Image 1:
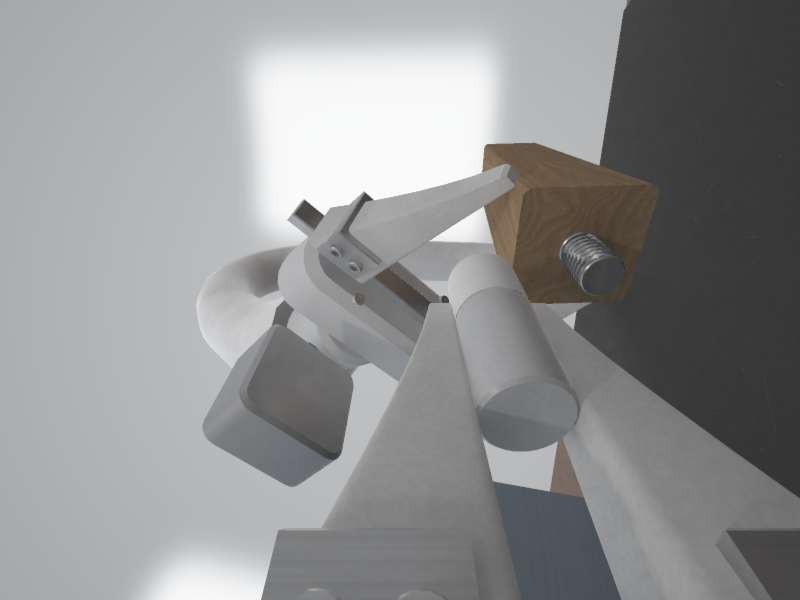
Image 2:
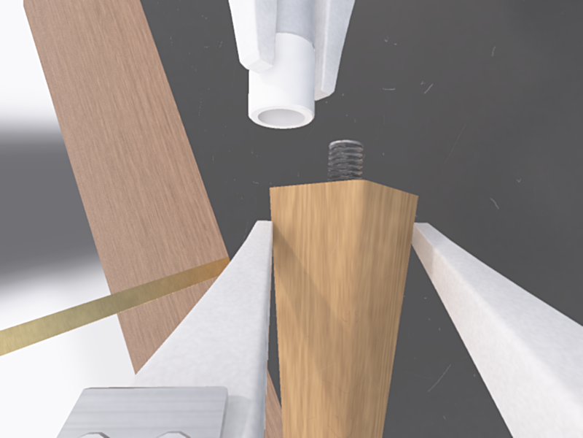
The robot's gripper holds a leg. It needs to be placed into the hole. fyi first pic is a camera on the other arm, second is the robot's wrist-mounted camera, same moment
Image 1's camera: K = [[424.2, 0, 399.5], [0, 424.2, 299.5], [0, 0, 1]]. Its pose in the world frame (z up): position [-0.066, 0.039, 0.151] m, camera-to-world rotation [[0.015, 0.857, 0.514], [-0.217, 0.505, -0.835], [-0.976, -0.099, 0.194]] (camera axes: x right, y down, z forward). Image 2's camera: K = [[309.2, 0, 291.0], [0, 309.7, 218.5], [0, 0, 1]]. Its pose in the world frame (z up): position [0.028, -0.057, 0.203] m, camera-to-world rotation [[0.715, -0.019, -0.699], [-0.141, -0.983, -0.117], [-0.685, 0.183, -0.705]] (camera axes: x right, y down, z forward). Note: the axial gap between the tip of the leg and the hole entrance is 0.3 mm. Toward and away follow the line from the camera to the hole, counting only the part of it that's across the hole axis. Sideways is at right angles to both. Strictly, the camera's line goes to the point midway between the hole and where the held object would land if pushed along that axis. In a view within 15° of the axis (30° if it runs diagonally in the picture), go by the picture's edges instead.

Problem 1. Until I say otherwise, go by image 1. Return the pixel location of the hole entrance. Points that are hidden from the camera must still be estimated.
[481, 282]

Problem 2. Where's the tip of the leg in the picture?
[603, 277]

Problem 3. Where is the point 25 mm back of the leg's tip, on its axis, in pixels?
[561, 230]

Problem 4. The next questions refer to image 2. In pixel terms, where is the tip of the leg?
[346, 144]

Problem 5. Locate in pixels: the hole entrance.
[281, 118]

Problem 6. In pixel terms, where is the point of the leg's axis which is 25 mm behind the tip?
[341, 232]

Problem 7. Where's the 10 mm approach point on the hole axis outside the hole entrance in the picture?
[280, 162]

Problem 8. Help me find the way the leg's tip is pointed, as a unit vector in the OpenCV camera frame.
[0.05, -1.00, 0.04]

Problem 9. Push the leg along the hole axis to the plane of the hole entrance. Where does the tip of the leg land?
[346, 143]

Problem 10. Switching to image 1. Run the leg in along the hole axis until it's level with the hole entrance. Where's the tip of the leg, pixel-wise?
[604, 277]

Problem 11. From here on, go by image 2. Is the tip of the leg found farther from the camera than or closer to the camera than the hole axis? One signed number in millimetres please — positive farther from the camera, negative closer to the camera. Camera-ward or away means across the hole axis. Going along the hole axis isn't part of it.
20.7

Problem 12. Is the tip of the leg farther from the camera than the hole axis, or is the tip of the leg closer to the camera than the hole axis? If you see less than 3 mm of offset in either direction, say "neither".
farther

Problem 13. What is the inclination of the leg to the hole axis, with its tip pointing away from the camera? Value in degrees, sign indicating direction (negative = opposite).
1

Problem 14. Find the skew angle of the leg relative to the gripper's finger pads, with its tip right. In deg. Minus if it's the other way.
2
